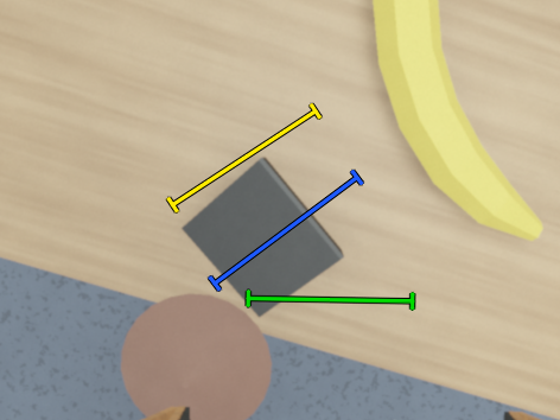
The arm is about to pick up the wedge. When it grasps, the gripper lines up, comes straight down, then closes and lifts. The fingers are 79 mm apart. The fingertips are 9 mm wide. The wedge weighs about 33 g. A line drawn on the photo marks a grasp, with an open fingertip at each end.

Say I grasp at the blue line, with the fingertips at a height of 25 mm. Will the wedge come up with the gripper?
No
